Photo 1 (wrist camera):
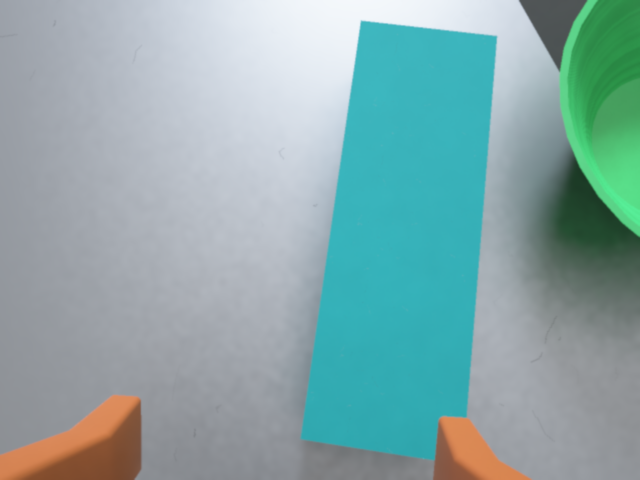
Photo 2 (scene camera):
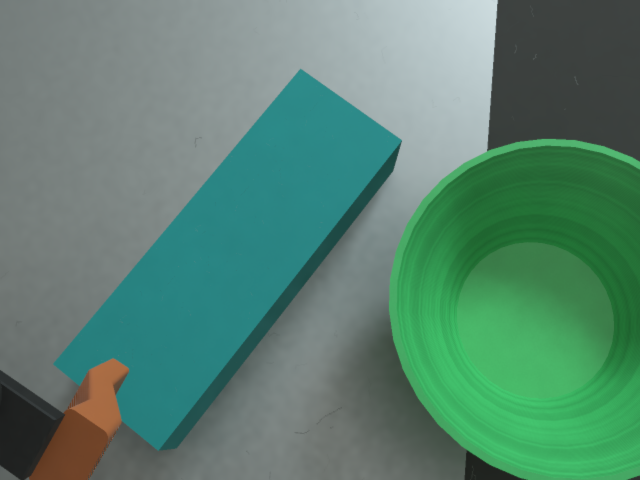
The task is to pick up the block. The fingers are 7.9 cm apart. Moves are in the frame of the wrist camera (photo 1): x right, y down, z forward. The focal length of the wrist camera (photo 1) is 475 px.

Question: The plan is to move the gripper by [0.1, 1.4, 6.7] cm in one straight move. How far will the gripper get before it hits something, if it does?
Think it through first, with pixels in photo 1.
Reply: Path of the gripper's tip: [286, 445] to [301, 407]
Height above the table: 10.9 cm to 4.1 cm
After 6.0 cm, a finger hits the block at [418, 445].
Answer: About 6.0 cm

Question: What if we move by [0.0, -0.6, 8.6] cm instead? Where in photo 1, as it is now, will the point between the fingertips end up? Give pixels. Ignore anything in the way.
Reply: [300, 348]

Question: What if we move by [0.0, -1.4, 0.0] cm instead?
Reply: [286, 393]
